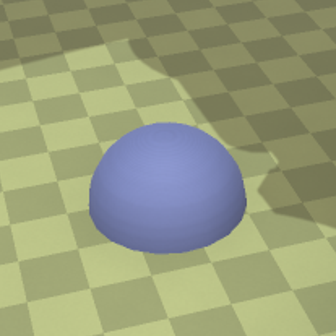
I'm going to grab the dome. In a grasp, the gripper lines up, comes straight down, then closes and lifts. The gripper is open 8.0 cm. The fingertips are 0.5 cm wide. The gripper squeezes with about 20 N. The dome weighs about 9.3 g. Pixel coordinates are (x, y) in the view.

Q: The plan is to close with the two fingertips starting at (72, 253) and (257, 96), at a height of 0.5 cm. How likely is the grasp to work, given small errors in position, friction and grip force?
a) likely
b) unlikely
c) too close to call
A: c
